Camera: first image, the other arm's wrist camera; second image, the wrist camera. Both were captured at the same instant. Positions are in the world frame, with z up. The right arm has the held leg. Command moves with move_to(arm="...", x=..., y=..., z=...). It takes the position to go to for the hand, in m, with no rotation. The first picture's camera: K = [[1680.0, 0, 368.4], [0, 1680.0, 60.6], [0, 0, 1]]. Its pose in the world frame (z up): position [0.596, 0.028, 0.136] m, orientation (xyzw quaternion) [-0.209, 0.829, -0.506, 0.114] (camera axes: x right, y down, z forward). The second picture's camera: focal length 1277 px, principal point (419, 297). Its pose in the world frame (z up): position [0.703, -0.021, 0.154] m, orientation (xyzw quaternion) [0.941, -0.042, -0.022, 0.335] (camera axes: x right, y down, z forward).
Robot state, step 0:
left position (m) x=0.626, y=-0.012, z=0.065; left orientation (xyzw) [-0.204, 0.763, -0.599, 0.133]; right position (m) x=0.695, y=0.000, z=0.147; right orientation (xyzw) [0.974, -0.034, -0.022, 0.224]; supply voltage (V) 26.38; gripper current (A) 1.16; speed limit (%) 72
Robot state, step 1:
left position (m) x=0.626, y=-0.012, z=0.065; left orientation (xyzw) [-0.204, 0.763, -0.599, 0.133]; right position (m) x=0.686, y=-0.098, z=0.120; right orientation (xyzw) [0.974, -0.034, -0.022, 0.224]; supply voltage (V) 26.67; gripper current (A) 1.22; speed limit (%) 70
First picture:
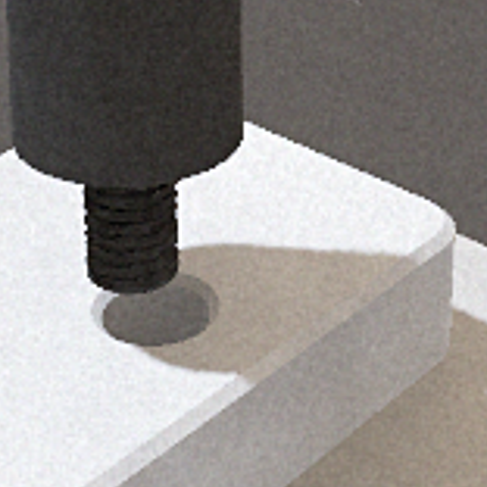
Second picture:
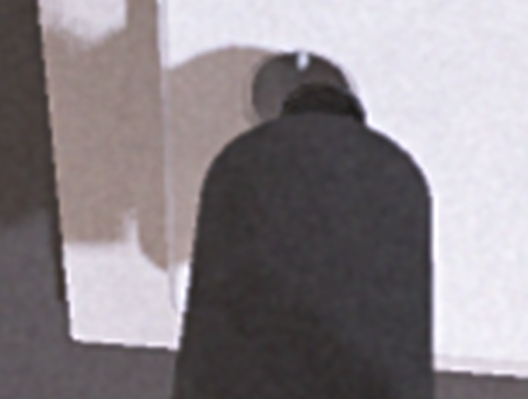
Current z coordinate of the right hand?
0.120 m
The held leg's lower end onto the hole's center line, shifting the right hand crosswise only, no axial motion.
move_to(arm="right", x=0.683, y=-0.098, z=0.120)
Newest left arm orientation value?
[-0.204, 0.763, -0.599, 0.133]
